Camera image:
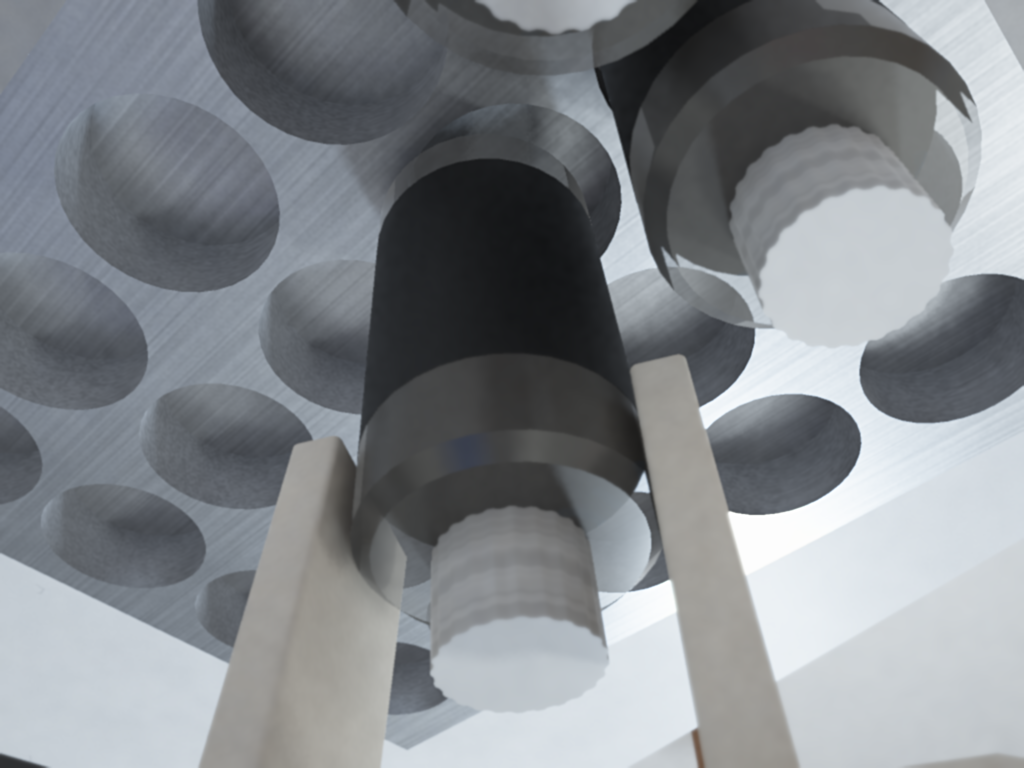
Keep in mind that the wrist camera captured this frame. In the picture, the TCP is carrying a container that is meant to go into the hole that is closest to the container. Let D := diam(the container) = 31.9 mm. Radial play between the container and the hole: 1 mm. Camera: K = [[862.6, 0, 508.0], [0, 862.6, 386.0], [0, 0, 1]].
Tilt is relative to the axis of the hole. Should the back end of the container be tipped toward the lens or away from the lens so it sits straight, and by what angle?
Toward the lens, 2°

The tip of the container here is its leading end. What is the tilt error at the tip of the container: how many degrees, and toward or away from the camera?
2° toward the camera

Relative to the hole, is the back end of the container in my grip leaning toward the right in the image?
Yes

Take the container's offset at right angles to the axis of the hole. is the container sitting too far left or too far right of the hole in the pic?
too far left

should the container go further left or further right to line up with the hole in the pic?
further right

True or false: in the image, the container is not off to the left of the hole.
False

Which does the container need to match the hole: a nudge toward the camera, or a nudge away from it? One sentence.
It needs a nudge toward the camera.

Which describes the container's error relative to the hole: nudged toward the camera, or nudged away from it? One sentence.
It's nudged away from the camera.
